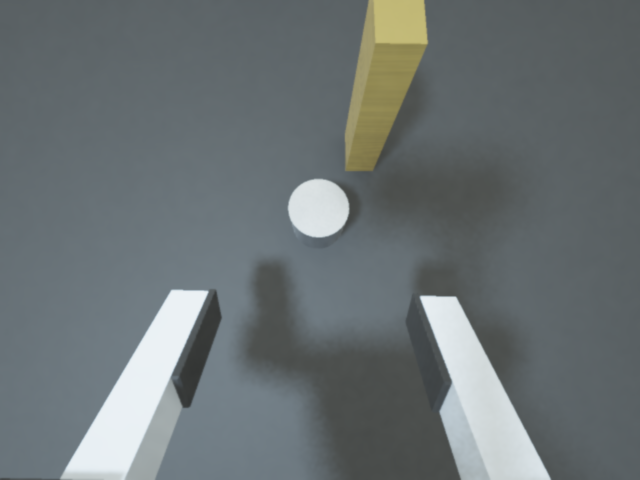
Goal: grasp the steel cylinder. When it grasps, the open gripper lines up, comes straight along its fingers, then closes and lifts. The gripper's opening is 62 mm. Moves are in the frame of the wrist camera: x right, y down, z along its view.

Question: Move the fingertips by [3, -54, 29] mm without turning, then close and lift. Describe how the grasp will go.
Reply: The fingers miss it, and close on air.
